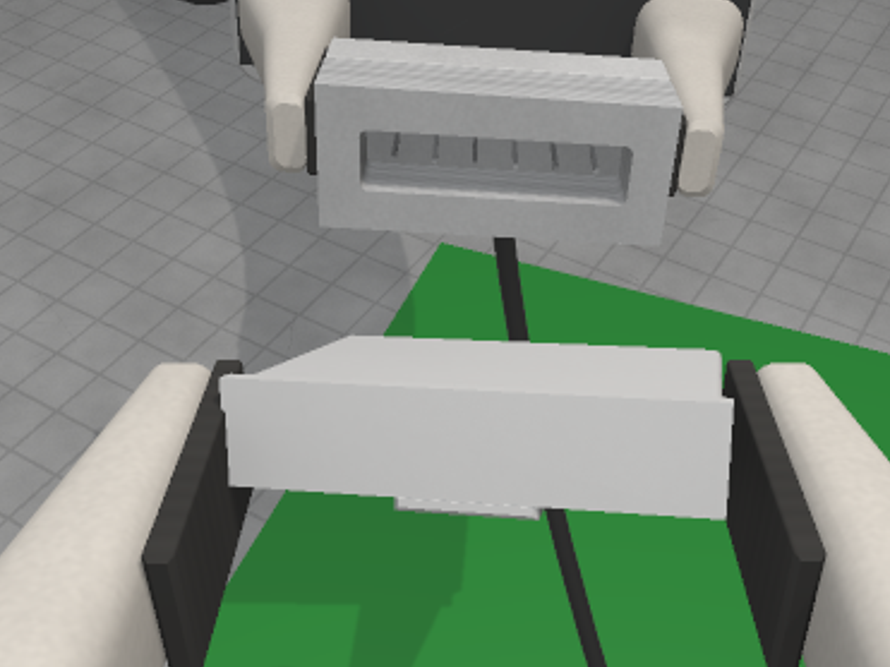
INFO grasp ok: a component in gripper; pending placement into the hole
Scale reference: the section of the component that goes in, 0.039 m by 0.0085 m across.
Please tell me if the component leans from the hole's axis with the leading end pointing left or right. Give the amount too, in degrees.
11° right

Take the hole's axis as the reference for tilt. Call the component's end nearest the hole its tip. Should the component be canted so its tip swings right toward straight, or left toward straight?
Left

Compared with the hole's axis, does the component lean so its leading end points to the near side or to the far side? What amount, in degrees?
23° to the far side

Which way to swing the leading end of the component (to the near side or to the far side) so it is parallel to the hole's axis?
near side

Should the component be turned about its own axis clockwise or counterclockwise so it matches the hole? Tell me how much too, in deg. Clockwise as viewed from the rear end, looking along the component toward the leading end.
5° clockwise

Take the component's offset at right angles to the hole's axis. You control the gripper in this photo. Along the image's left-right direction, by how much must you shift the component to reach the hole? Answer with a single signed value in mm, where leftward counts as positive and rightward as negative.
+2.8 mm

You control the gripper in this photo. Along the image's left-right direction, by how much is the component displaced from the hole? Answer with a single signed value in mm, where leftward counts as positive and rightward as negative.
-2.8 mm

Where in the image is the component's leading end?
(527, 382)

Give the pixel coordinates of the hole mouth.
(495, 169)

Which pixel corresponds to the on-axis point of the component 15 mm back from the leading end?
(498, 412)

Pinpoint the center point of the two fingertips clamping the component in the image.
(485, 414)

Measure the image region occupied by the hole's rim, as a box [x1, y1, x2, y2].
[359, 129, 634, 206]

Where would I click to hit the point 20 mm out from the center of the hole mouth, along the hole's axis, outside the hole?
(496, 226)

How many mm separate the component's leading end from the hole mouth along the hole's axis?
57.7 mm

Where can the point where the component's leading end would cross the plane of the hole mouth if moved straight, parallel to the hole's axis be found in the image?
(514, 170)

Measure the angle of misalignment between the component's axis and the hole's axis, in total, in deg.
25
